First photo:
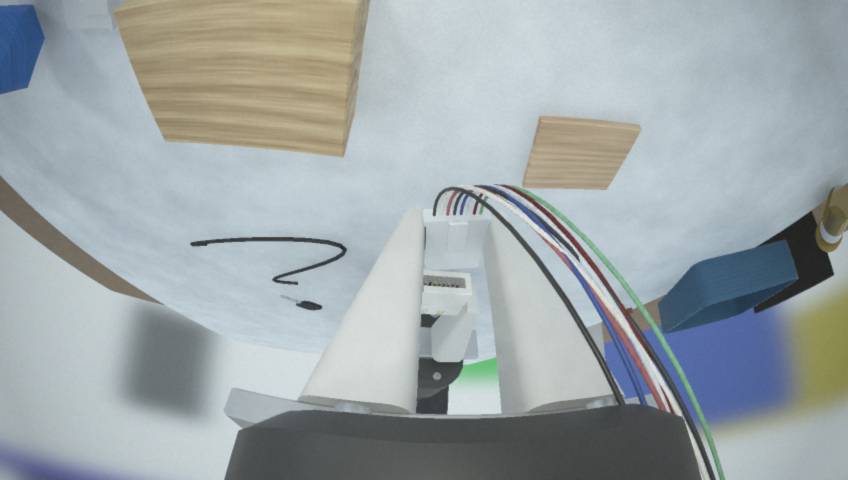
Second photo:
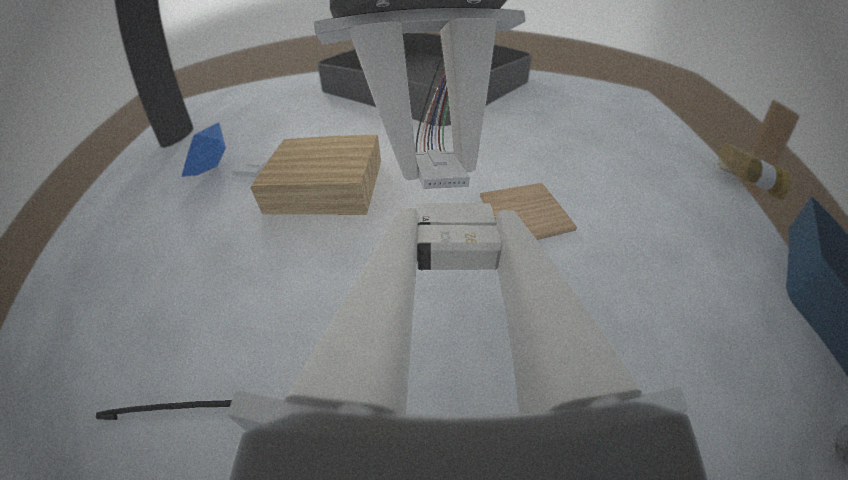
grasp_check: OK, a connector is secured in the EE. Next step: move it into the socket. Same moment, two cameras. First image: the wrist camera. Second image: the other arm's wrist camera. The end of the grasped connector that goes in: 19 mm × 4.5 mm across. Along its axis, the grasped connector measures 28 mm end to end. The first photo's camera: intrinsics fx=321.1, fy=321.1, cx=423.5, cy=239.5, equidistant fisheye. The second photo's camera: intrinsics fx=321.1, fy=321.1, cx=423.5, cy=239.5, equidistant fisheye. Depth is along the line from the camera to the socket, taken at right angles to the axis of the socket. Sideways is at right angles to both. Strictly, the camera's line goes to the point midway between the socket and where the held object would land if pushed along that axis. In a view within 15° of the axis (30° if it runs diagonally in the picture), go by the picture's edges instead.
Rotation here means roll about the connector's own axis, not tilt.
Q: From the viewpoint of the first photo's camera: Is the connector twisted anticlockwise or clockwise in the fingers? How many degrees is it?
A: 5.4° anticlockwise
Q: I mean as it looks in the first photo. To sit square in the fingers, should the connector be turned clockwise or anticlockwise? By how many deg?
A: 5.4° clockwise
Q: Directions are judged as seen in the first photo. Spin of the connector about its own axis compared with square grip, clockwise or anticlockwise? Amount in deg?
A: 5.4° anticlockwise
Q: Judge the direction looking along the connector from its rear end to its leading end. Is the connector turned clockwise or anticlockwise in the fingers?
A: Anticlockwise
